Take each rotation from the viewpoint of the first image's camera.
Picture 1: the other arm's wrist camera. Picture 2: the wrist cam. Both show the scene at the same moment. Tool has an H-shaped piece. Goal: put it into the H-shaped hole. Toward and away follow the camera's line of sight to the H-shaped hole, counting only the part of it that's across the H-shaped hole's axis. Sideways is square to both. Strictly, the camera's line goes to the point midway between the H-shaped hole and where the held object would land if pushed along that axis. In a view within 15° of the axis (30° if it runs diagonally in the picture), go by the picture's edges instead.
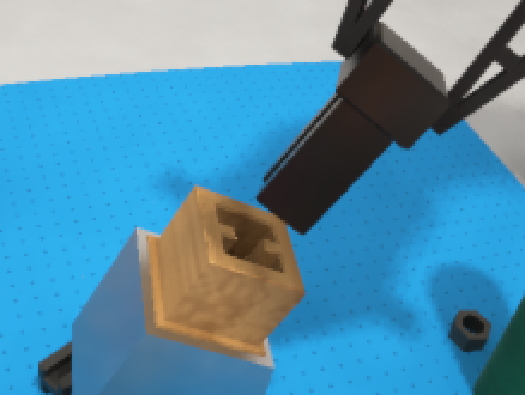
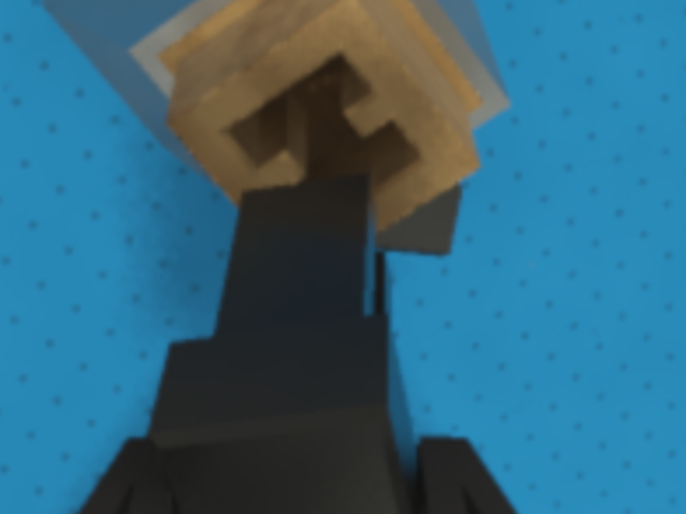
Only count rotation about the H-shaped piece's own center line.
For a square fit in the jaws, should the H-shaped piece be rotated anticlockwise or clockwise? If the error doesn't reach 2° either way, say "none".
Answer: Clockwise
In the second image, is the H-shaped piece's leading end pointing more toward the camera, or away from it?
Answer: Away
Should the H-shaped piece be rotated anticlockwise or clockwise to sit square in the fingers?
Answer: Clockwise
